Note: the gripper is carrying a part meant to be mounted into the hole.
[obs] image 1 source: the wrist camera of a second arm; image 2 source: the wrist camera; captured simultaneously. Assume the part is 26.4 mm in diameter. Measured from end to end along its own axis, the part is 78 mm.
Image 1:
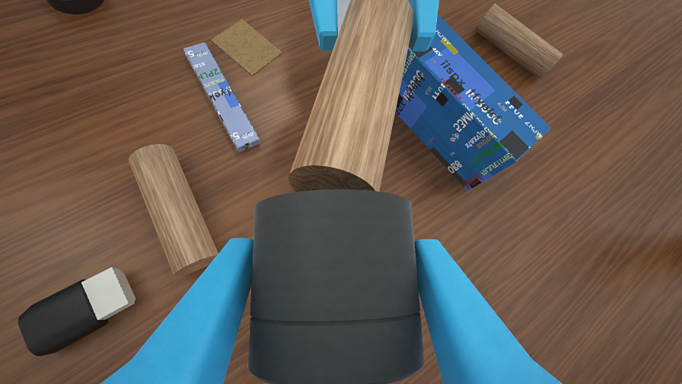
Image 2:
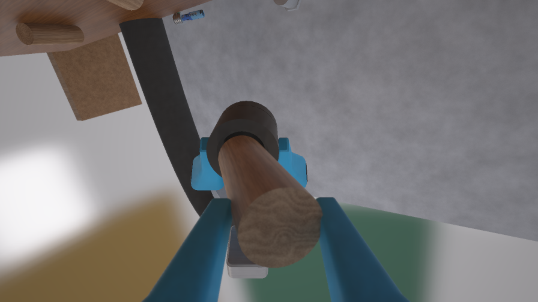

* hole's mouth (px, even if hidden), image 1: [333, 209]
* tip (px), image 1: [332, 190]
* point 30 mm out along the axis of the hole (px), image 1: [331, 114]
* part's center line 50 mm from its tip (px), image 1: [365, 69]
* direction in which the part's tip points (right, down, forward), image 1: [-0.23, 0.87, -0.44]
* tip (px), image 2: [241, 157]
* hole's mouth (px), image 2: [242, 153]
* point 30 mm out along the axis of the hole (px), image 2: [236, 180]
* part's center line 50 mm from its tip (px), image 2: [261, 191]
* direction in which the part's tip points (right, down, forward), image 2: [-0.25, -0.25, 0.94]
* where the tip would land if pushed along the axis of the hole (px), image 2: [242, 153]
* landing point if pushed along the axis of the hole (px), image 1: [333, 209]
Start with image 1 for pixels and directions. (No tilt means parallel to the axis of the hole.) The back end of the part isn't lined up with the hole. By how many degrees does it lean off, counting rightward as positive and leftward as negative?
+15°
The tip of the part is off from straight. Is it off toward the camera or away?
toward
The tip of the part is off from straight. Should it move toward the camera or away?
away
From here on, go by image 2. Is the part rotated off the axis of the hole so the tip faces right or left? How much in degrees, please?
left, 12°
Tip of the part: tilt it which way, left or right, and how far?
12° to the right
